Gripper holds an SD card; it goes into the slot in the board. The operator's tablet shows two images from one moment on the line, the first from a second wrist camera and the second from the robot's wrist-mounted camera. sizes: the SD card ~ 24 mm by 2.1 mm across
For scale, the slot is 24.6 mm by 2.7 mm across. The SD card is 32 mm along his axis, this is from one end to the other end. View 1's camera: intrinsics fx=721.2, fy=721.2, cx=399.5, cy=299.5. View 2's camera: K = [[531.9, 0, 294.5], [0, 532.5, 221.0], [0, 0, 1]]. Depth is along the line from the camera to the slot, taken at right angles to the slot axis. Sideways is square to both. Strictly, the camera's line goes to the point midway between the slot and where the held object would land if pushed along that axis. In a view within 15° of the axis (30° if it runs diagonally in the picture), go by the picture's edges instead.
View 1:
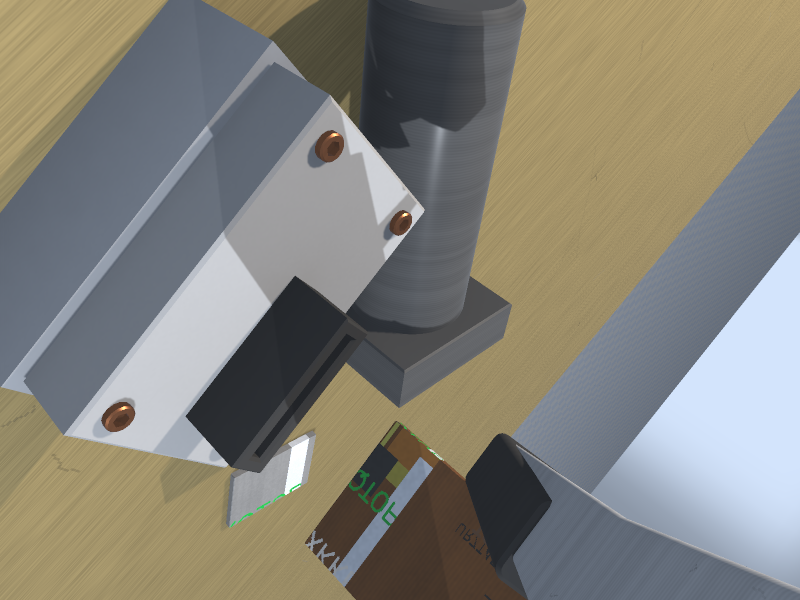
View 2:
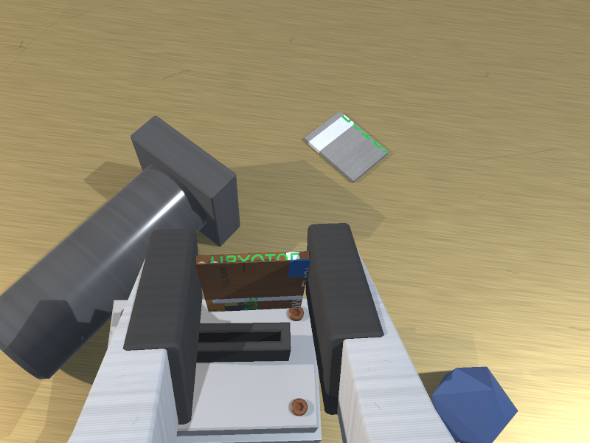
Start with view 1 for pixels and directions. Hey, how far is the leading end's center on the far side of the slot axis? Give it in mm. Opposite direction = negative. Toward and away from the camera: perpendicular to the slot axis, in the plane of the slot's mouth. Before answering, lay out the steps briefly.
View 1: leading end at (352, 481), slot at (303, 399)
View 2: leading end at (254, 306), slot at (237, 336)
Let g be the gap along the axis, d the offset away from view 1's camera, and s the offset downward in view 1
s ≈ 4.0 mm
In view 1 it looks 14.6 mm out along the axis: 0.86 g + 0.51 d - 0.01 s = 14.6
In view 2 it looks 6.9 mm out along the axis: 0.27 g + 0.9 d - 0.35 s = 6.9
Solving: g = 14.1 mm, d = 5.0 mm
=> +5.0
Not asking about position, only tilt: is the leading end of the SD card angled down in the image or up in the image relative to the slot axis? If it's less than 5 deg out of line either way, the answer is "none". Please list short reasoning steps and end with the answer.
Leading end at (352, 481)
20 mm back along its center line: (443, 571)
If it were straight, that would be at (443, 571)
The difference has a component of 0.0 px up in the image
At about 7.12 px/mm, that's 0.0 / 7.12 = 0.0 mm
Its back end leans asin(0.0 / 20) = 0° that way
=> none
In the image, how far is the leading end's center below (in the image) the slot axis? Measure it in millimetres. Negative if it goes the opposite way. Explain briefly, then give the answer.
Leading end at (352, 481), slot at (303, 399)
Gap along the axis ≈ 14.1 mm
Pushed straight in, it lands at (297, 427)
Its miss has a component of 24.7 px down in the image
Scale that way ≈ 6.17 px/mm
Offset = 24.7 / 6.17 = 4.0 mm
=> +4.0
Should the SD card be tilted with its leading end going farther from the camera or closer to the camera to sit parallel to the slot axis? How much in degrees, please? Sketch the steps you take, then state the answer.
If it were straight, the SD card would be seen about 66° from end-on
It's seen about 66° from end-on
Its back end leans 66 - 66 = 0°
=> 0 deg
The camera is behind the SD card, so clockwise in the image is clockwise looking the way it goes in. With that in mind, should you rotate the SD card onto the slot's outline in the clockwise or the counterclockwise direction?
Rotate it in the clockwise direction.
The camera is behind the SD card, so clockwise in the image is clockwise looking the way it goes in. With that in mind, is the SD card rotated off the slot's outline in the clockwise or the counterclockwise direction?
It's rotated off in the counterclockwise direction.
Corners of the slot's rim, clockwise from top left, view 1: (346, 337), (353, 341), (261, 460), (252, 457)
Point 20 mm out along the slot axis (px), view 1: (387, 478)
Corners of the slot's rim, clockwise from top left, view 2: (193, 332), (281, 331), (281, 340), (193, 341)
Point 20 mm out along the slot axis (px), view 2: (234, 314)
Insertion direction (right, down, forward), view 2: [-0.06, 0.46, 0.89]
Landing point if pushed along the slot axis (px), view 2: (255, 322)
